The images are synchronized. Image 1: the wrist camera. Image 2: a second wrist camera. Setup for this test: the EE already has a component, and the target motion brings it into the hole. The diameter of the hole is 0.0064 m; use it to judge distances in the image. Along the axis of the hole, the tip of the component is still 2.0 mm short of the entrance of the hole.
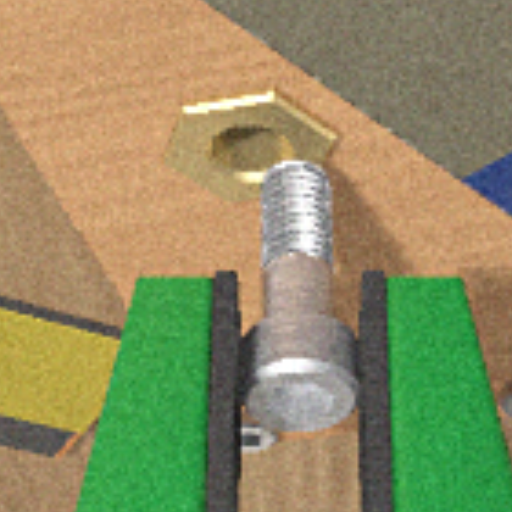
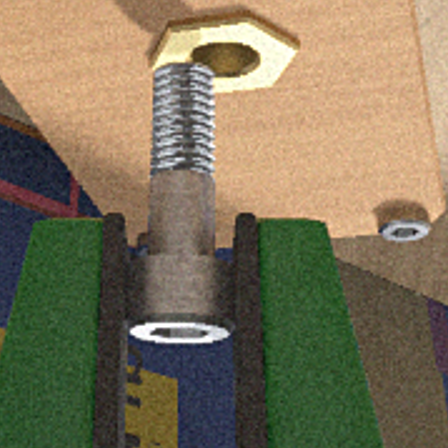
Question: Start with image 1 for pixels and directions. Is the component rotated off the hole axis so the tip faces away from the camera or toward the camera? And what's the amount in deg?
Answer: away, 6 degrees
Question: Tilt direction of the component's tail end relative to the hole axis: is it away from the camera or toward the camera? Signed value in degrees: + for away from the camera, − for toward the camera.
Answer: -6
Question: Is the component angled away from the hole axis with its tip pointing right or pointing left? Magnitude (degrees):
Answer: left, 1 degree
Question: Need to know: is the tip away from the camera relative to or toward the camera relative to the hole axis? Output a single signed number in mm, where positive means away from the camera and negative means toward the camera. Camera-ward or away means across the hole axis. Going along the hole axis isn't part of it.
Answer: +1.2
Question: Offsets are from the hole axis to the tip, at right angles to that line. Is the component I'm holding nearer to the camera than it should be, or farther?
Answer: It's farther than it should be.
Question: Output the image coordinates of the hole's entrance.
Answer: (249,153)
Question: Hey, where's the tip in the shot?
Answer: (295,182)
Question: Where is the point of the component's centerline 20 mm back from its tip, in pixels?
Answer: (300,376)
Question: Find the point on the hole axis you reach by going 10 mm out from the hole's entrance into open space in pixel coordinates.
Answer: (247,252)
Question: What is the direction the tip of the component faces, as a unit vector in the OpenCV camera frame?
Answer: [-0.02, -0.81, 0.59]
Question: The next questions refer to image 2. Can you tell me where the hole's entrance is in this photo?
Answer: (223,60)
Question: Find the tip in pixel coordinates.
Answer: (184,72)
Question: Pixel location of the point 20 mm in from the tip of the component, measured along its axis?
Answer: (180,301)
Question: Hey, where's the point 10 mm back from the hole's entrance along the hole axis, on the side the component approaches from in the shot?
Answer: (226,160)
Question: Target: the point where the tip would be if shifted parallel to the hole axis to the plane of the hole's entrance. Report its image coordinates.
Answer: (184,53)
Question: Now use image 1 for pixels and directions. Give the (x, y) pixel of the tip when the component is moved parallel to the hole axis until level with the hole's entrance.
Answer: (295,163)
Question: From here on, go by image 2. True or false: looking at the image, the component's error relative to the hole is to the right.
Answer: False
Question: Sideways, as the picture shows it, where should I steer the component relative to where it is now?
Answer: Further right
